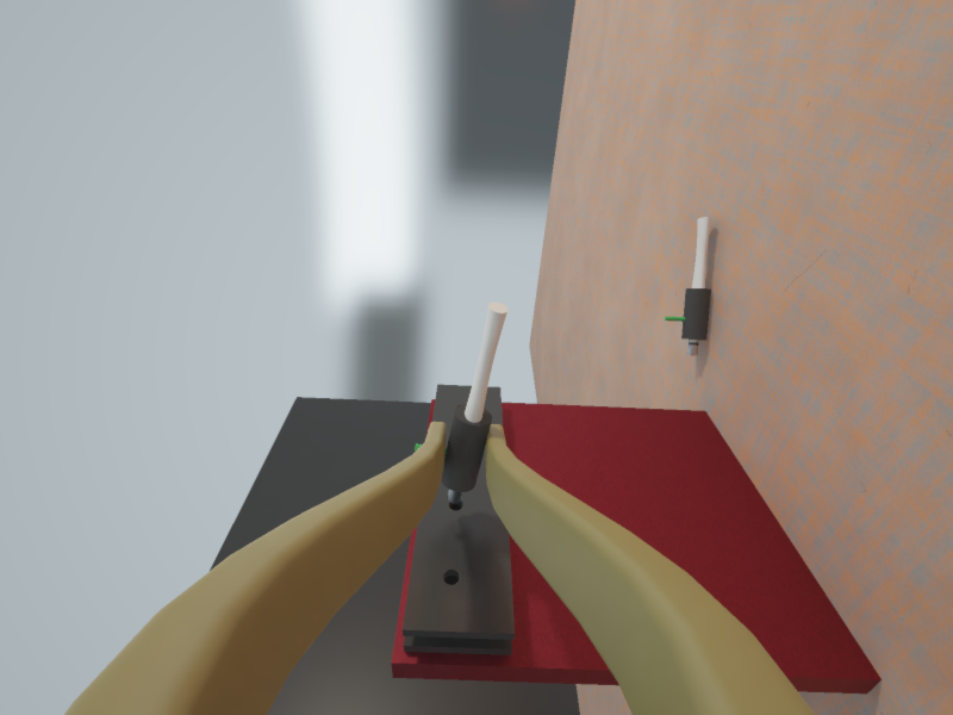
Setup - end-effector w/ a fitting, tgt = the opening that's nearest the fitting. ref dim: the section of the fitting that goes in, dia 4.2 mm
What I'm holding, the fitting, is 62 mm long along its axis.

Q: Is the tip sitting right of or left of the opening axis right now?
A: left
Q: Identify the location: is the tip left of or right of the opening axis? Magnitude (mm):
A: left, 0.7 mm
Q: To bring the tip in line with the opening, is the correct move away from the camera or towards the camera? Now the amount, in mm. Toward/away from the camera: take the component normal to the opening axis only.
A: away, 3.4 mm
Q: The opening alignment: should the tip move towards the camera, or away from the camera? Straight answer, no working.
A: away
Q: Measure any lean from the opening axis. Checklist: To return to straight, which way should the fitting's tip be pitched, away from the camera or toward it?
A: The tip should be pitched 7° away from the camera.
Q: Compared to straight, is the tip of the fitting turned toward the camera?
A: Yes
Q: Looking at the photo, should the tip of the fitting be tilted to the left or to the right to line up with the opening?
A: To the right.
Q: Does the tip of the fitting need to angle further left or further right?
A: Further right
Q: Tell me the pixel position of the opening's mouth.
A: (456, 504)
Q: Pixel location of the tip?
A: (453, 498)
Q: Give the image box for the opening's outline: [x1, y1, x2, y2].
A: [449, 499, 463, 510]
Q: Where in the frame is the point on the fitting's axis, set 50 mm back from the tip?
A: (488, 349)
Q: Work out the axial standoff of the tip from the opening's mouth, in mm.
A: 6.4 mm
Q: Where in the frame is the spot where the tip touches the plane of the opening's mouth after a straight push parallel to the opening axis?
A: (453, 513)
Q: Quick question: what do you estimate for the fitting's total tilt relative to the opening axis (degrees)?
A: 11 degrees
